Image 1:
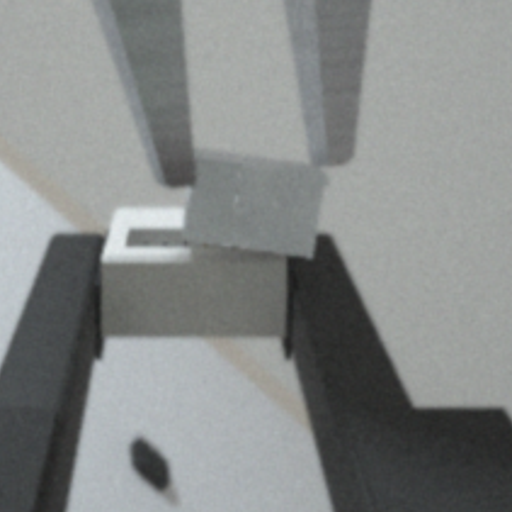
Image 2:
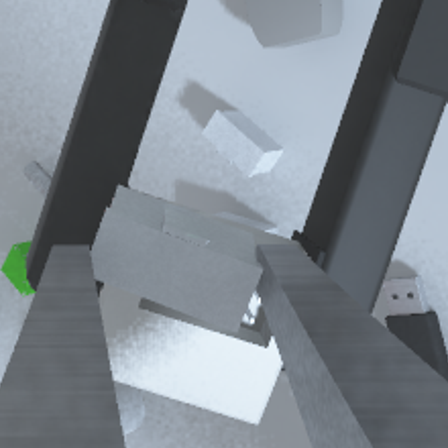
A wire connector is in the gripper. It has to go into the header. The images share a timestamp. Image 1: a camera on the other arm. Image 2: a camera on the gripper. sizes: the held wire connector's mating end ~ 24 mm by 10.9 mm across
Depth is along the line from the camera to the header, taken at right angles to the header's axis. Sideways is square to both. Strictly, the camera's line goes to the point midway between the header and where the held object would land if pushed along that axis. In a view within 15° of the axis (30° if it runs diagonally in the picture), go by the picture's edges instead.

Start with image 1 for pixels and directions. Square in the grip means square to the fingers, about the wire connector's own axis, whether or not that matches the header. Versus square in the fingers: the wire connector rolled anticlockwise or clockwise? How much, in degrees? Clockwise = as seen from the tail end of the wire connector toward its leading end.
Clockwise, 18°
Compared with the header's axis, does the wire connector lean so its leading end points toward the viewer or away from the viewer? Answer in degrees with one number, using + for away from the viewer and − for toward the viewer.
-4
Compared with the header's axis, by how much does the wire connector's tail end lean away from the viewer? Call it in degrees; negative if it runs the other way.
4
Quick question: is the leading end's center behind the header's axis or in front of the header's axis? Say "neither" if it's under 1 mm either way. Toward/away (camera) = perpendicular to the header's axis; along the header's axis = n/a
In front
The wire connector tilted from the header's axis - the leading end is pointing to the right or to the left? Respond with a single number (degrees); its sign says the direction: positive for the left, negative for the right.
8
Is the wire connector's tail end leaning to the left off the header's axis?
No
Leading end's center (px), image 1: (244, 240)
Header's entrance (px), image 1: (185, 237)
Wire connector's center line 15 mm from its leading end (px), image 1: (256, 163)
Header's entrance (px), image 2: (213, 300)
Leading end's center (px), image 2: (174, 236)
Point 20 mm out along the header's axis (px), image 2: (234, 353)
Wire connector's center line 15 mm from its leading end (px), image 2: (171, 270)
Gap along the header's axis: 2.9 mm
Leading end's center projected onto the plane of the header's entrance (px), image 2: (172, 230)
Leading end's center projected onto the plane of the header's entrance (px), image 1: (244, 255)
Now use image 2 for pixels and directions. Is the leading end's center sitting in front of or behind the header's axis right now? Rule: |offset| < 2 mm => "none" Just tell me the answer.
In front
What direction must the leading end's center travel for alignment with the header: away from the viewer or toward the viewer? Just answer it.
Away
